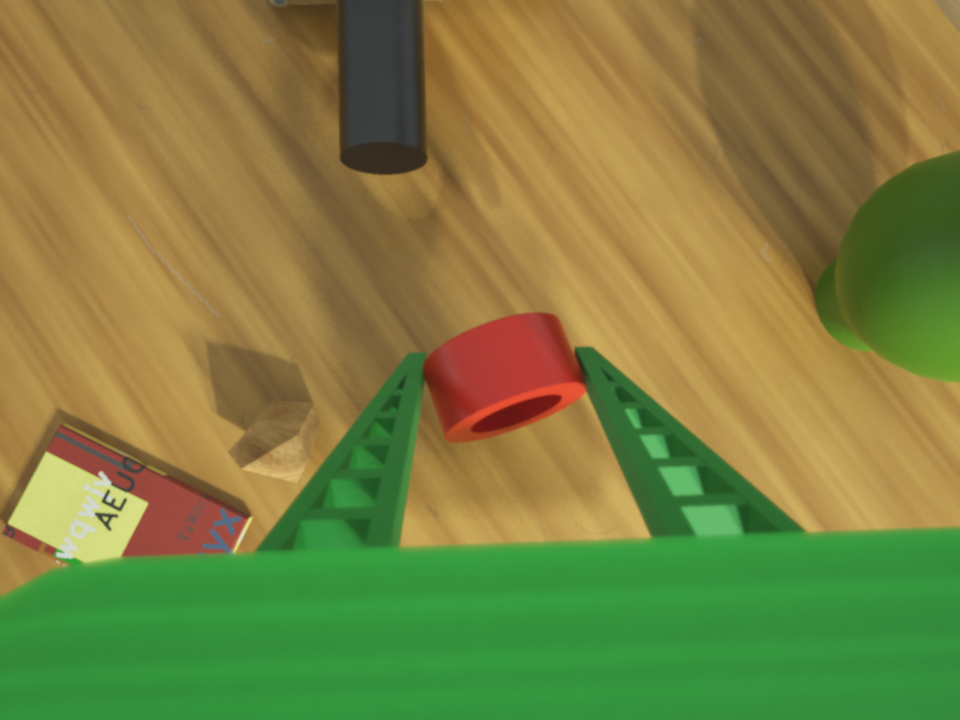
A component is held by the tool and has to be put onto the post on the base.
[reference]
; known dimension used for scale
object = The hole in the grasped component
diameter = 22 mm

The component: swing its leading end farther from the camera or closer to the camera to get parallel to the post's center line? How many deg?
closer, 13°
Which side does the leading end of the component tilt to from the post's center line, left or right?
left
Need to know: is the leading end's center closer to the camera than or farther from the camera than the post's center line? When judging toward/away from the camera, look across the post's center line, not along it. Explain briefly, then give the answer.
Leading end at [491, 346], post at [384, 159]
Gap along the axis ≈ 46.2 mm
Pushed straight on, it lands at [484, 154]
Its miss has a component of 3.2 px closer to the camera
Scale that way ≈ 1.6 px/mm
Offset = 3.2 / 1.6 = 2.0 mm
Answer: closer
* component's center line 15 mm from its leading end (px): [513, 405]
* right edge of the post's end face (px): [427, 158]
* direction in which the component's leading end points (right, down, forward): [-0.32, -0.90, 0.29]
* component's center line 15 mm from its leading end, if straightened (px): [493, 411]
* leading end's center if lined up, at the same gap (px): [388, 350]
